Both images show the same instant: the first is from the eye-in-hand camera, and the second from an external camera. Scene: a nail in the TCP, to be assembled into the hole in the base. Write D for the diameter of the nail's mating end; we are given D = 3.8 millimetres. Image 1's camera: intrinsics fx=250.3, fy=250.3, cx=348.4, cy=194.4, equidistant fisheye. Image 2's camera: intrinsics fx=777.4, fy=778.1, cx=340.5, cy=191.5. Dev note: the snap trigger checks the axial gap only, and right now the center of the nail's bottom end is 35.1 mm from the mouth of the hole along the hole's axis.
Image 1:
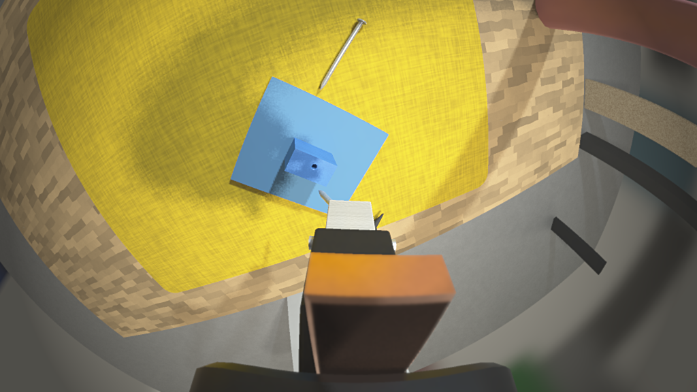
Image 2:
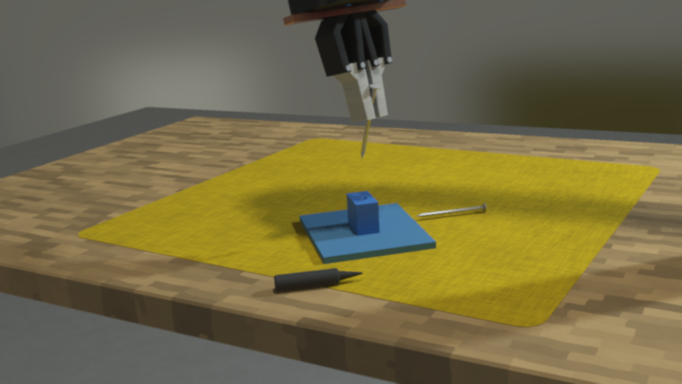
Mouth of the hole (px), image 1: x=314, y=166
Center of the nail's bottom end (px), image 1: x=318, y=190
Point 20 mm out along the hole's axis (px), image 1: x=317, y=178
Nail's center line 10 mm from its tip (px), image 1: x=325, y=197
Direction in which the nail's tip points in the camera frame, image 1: [-0.49, -0.44, 0.75]
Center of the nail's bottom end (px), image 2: x=361, y=158
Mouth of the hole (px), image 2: x=364, y=198
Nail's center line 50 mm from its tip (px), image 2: x=371, y=103
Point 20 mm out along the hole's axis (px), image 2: x=363, y=175
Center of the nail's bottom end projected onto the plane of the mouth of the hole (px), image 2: x=363, y=198
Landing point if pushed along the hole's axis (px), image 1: x=313, y=167
